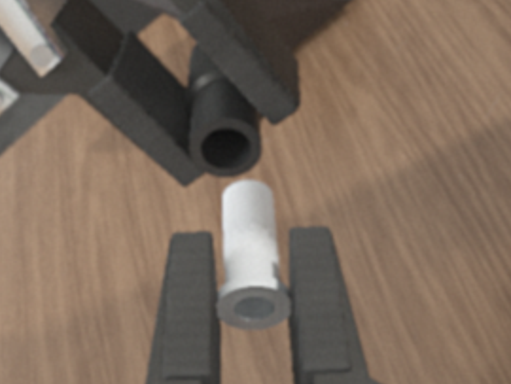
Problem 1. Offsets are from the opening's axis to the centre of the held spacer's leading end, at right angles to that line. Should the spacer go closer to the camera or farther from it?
Closer
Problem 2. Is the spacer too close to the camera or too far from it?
Too far
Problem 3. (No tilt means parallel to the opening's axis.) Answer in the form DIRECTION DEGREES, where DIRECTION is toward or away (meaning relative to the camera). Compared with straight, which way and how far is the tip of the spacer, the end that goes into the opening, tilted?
toward 7.0
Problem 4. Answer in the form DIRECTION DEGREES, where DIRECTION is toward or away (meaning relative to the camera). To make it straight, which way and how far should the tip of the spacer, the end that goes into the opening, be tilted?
away 7.0
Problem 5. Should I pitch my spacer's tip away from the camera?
Yes.
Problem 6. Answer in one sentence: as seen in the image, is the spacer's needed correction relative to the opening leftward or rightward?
Its needed correction is leftward.
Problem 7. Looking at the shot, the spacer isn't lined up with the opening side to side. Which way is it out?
Right
